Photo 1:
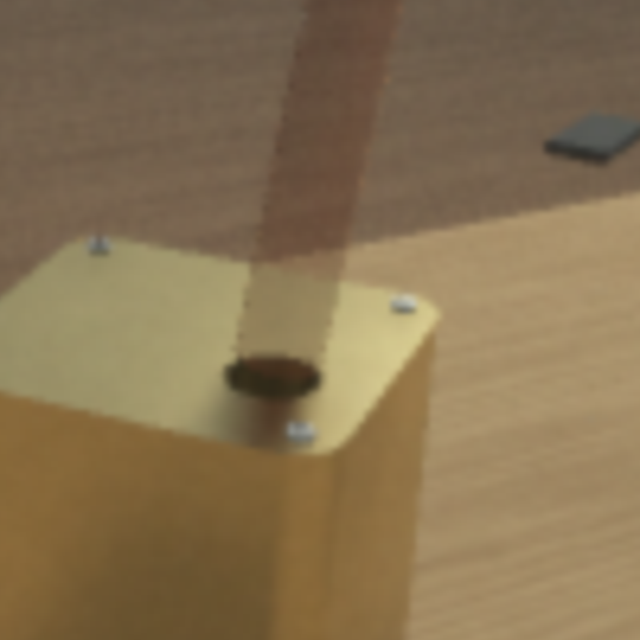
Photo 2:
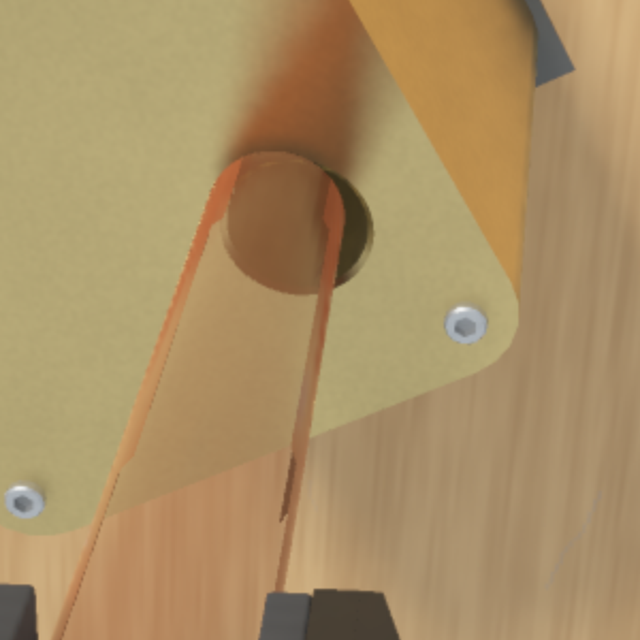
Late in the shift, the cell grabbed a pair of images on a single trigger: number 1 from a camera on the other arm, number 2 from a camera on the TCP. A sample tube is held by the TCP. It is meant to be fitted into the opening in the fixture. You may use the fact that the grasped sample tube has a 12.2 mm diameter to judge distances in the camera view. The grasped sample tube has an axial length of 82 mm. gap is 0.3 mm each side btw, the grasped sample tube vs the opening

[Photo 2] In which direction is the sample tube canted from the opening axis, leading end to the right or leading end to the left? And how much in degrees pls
1 degree left
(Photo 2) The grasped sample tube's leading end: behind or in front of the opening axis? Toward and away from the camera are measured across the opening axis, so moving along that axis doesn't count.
in front
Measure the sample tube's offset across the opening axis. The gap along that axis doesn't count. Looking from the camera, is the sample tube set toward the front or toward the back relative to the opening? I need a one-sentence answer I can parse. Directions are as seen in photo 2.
It is set toward the front.
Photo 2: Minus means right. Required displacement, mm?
-2 mm
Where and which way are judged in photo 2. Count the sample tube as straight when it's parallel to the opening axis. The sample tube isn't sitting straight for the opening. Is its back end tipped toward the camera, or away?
Toward
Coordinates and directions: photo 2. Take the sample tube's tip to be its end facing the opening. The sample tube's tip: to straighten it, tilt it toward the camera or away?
Toward, by 8°.
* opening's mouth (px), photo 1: x=272, y=376
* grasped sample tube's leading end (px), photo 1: x=277, y=362
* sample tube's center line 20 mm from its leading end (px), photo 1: x=306, y=227
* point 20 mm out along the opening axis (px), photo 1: x=281, y=241
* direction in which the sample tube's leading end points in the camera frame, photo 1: [-0.16, 0.90, 0.40]
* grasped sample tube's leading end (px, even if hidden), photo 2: x=276, y=212
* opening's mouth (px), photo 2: x=296, y=228
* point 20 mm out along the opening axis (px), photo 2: x=261, y=350
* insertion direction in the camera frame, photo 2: [0.07, -0.48, 0.88]
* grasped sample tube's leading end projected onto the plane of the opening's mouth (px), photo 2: x=277, y=206
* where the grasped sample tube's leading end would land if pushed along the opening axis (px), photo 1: x=276, y=368
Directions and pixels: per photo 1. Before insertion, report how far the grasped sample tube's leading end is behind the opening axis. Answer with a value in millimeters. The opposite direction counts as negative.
3
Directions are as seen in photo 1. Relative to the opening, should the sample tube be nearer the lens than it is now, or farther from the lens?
Nearer
